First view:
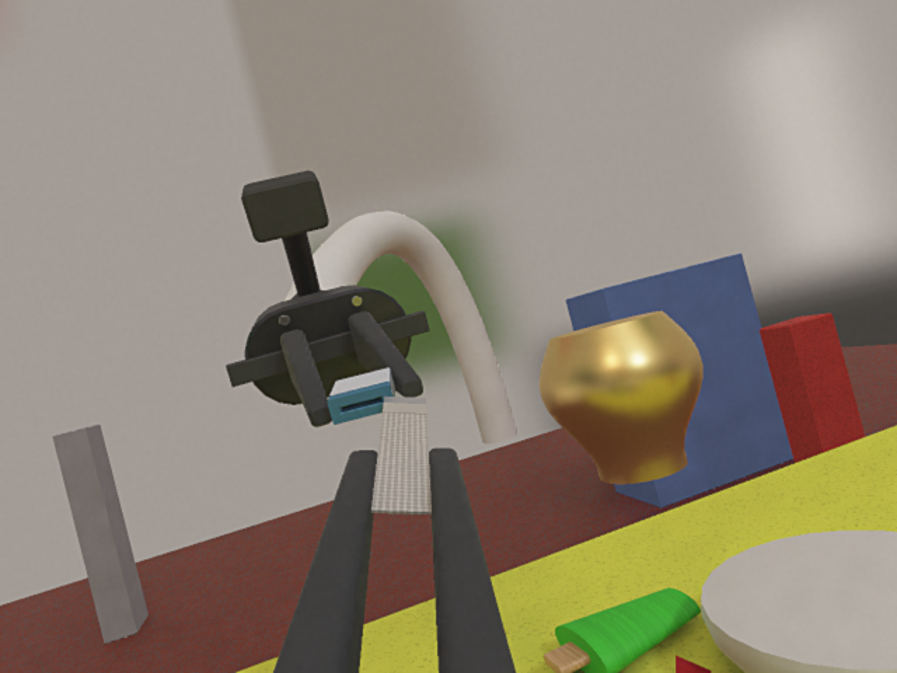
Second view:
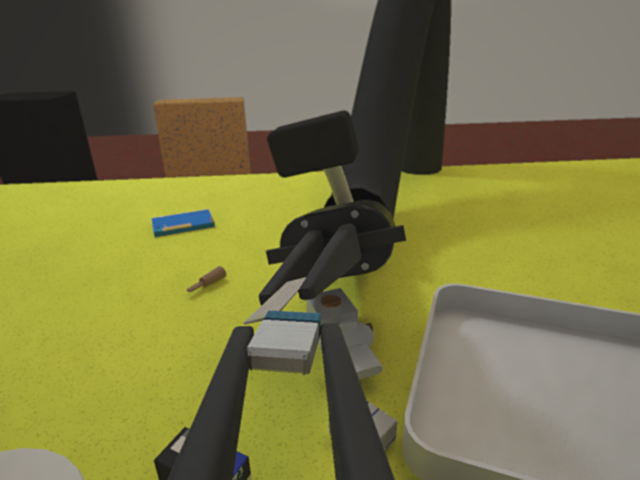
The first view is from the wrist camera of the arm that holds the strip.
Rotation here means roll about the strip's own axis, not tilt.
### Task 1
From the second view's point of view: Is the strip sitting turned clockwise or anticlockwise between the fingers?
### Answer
anticlockwise
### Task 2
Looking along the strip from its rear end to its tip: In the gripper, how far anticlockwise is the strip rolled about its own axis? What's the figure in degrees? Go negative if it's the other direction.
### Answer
-4.3
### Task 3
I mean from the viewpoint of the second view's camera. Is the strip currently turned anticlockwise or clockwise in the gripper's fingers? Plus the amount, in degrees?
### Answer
anticlockwise, 4.3 deg
